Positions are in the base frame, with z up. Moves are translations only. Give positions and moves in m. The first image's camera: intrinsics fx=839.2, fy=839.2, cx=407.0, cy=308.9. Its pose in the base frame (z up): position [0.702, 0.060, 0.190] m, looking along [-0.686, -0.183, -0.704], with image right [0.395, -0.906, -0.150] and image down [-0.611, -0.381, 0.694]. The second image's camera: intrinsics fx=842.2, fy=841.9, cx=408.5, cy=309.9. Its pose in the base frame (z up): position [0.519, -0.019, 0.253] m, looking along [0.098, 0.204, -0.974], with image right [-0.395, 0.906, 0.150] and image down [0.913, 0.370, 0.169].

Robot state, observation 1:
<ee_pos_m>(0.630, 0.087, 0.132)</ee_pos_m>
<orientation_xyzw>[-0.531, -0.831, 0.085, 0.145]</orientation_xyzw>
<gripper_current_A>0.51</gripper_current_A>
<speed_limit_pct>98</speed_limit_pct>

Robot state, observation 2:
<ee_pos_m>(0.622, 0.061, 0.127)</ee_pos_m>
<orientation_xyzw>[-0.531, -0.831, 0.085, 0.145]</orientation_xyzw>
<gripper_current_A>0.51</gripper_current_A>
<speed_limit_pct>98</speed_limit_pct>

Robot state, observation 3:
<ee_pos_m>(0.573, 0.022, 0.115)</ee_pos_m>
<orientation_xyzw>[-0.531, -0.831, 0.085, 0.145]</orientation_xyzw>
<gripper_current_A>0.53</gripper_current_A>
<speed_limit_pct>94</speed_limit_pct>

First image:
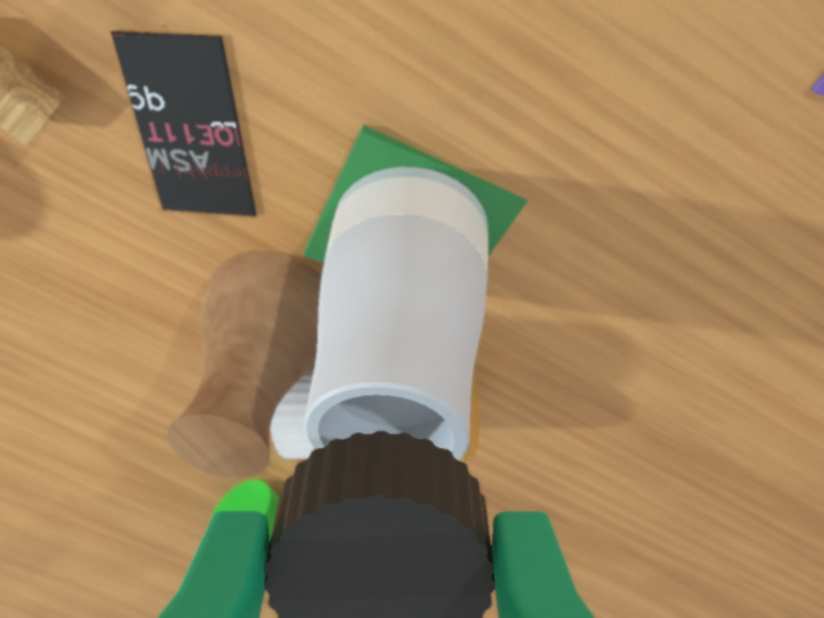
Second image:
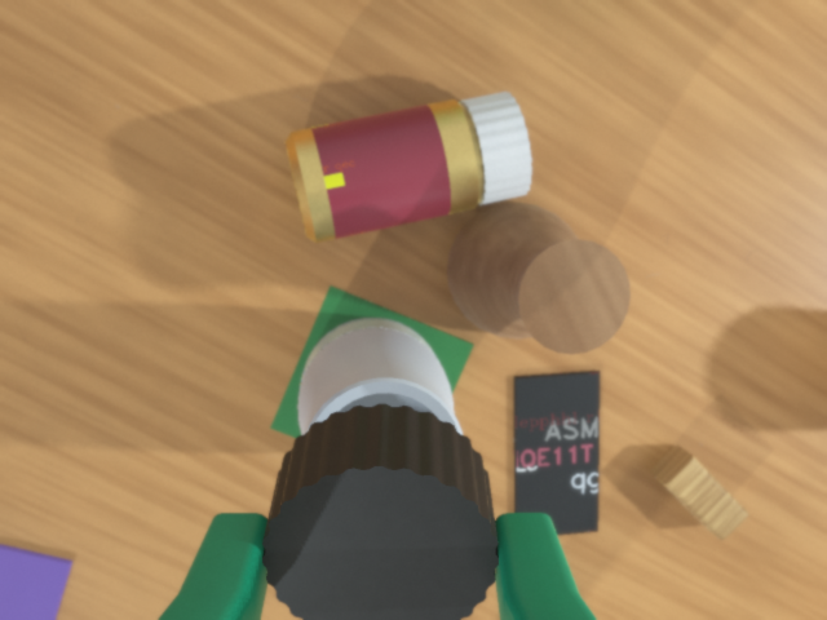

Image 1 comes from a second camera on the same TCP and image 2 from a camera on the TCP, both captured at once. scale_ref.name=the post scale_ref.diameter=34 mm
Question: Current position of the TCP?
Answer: (0.573, 0.022, 0.115)

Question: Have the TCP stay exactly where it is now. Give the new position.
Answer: (0.573, 0.022, 0.115)

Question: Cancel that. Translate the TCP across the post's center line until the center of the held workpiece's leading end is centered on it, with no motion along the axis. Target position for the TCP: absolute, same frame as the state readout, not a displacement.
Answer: (0.572, 0.023, 0.115)
